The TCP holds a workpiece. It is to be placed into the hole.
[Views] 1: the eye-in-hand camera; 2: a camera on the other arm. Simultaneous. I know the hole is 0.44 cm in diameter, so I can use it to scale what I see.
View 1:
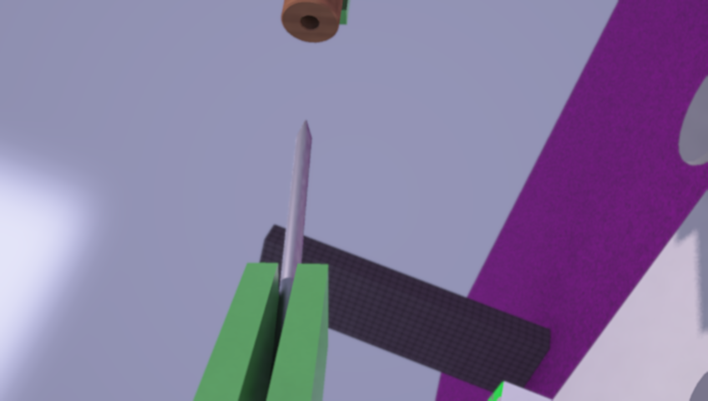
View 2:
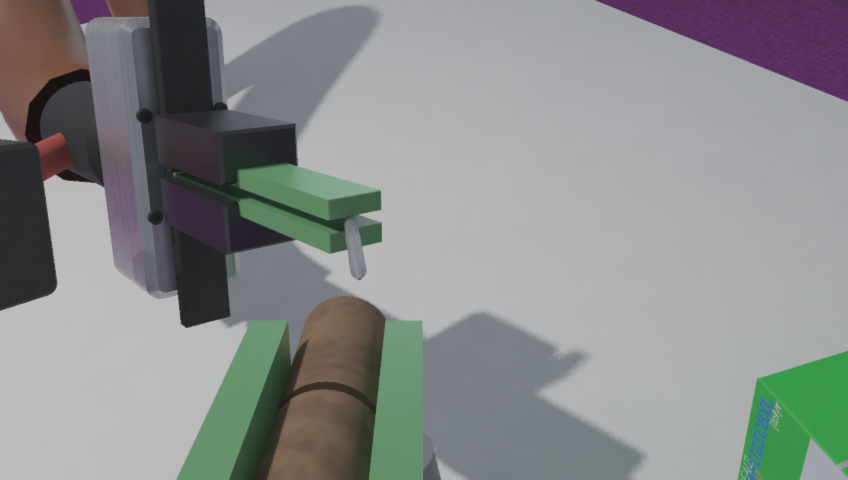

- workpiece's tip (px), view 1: (305, 120)
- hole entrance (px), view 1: (309, 23)
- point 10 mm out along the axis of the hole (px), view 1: (304, 55)
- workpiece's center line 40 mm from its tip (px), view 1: (289, 290)
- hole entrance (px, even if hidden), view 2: (347, 334)
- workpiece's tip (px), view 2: (359, 279)
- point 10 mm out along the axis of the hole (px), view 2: (352, 306)
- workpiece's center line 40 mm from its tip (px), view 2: (350, 224)
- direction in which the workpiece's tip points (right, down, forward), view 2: [0.13, 0.28, -0.95]
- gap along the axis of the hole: 27.9 mm
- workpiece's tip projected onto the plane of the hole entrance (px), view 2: (345, 349)
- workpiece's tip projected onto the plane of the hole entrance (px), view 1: (321, 22)
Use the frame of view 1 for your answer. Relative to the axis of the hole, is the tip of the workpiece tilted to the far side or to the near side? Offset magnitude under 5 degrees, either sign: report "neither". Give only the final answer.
far side
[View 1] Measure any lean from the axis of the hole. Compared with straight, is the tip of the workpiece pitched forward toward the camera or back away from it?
The tip is pitched back away from the camera.
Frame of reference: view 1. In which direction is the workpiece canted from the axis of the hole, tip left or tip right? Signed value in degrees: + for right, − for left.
-2
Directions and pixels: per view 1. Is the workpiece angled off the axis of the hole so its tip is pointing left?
yes
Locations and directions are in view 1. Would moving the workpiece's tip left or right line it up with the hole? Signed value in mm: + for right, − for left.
-2.6
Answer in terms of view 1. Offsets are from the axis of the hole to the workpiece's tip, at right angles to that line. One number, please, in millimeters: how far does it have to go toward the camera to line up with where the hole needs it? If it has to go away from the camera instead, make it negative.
-0.8 mm
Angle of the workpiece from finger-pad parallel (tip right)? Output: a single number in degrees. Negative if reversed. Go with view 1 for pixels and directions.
0
